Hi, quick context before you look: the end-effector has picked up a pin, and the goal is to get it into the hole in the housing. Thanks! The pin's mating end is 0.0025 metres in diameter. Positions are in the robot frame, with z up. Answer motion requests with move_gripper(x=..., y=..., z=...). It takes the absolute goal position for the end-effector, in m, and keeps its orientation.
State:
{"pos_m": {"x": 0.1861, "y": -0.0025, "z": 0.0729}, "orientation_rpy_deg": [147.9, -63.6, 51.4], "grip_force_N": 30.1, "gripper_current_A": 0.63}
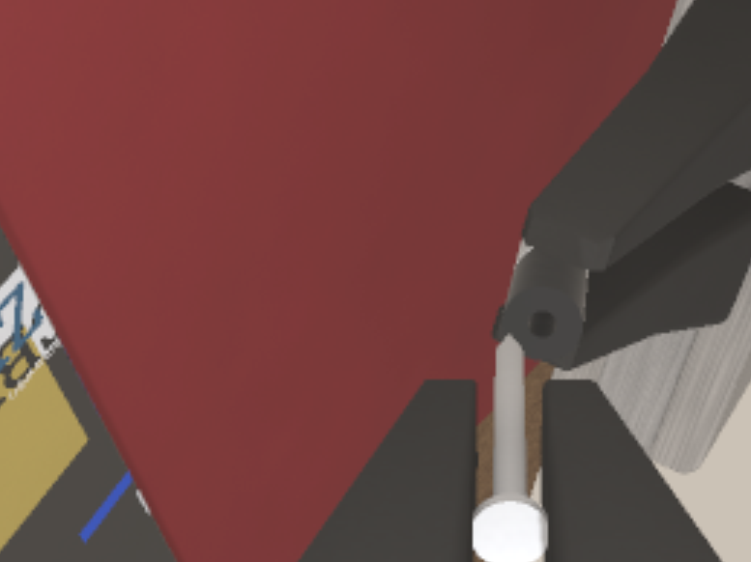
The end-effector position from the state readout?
{"x": 0.1861, "y": -0.0025, "z": 0.0729}
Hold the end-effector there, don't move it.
move_gripper(x=0.1861, y=-0.0025, z=0.0729)
